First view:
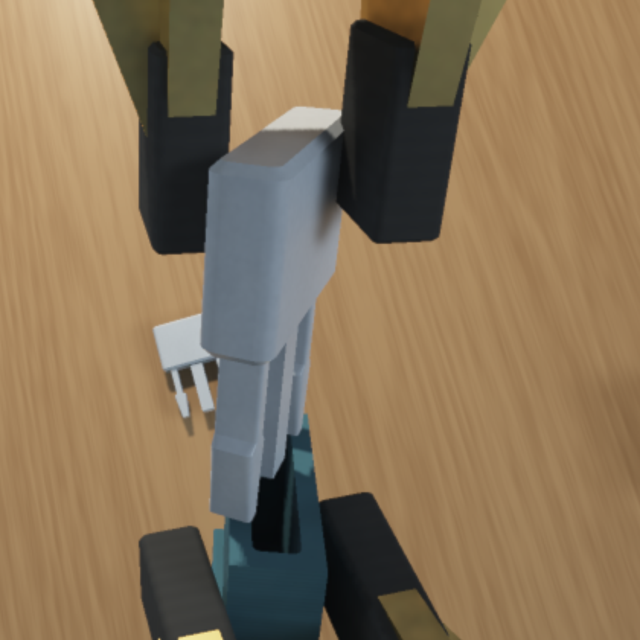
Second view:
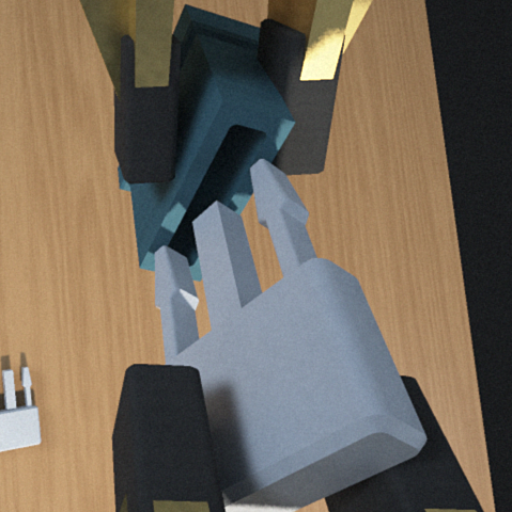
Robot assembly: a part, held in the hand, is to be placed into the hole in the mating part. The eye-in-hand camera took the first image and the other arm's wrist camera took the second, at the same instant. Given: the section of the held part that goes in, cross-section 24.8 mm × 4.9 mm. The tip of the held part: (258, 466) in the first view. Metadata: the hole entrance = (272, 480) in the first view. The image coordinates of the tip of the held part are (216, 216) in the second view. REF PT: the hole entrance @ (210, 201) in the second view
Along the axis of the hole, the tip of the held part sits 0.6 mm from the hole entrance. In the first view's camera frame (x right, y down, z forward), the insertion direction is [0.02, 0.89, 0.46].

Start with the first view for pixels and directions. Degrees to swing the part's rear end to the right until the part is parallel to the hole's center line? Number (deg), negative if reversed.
-1
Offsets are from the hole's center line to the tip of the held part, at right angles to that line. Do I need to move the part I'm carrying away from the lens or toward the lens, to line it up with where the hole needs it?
I need to move it toward the lens.
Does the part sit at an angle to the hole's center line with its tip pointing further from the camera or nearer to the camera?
nearer
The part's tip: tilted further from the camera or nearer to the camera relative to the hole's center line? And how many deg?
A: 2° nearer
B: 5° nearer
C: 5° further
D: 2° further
A
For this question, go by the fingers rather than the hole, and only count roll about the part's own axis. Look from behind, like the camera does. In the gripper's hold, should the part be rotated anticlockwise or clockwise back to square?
It should be rotated anticlockwise by 31 degrees.
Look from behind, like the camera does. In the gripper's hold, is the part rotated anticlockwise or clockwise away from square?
It's rotated clockwise by 31 degrees.
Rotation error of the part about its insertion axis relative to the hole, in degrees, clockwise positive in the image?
+19
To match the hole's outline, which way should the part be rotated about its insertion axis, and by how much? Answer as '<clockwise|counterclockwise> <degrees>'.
counterclockwise 19
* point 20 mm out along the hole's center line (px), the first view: (285, 334)
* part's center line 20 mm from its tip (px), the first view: (272, 318)
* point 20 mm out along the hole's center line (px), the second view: (238, 304)
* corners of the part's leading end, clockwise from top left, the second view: (153, 254), (261, 157), (287, 175), (177, 267)
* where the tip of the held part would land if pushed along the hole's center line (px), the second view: (215, 214)
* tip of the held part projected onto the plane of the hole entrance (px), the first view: (258, 470)
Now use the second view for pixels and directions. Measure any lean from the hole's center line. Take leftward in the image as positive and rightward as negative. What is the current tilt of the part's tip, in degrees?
-2°
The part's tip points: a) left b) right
b
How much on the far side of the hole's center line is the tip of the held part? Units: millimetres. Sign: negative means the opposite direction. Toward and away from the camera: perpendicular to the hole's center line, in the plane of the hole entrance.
+2.5
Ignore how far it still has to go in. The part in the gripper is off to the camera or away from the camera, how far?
Away from the camera, 2.5 mm.
